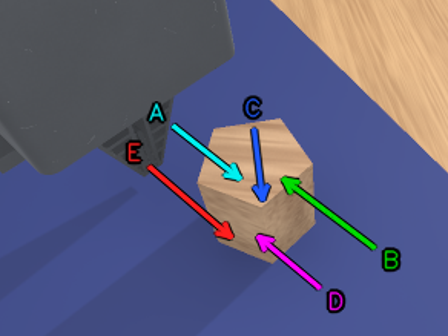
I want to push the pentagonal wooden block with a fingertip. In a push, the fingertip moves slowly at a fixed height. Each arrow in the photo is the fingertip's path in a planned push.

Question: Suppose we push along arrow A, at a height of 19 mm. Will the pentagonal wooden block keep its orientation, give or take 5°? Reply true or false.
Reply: true
